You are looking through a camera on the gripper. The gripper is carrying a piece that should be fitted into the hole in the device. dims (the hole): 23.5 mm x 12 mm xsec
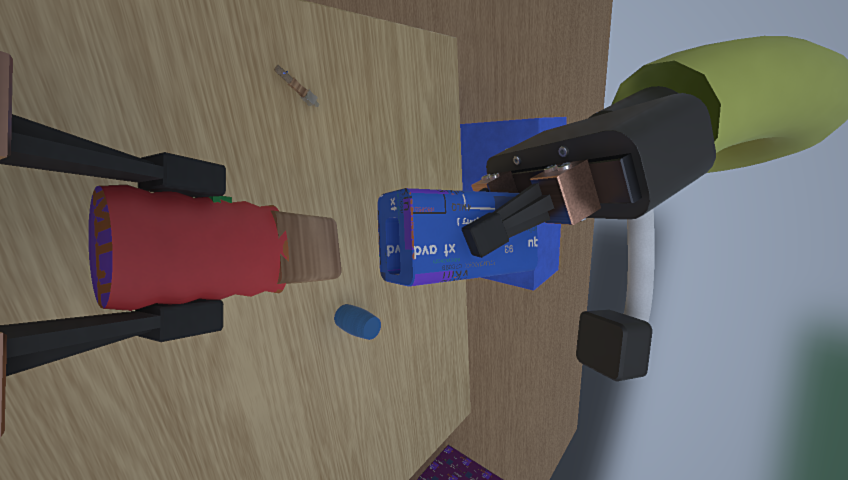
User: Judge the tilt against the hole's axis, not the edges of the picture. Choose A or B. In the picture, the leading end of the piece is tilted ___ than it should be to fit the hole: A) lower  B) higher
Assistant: A
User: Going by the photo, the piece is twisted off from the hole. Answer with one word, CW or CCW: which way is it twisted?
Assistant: CCW
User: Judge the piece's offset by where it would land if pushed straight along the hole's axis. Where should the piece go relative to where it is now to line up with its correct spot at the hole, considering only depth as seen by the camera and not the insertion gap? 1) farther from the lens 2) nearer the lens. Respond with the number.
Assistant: 2
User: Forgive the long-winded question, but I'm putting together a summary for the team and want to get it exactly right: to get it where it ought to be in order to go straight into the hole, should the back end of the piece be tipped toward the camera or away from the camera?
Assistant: Away
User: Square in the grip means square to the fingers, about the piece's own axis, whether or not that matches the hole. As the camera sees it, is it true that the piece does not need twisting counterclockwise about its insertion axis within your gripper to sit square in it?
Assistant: Yes
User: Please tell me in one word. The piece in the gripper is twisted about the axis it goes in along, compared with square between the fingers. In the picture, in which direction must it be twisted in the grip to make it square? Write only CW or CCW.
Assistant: CW
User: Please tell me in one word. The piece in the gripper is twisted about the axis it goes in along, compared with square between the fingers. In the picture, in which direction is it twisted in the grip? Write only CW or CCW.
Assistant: CCW
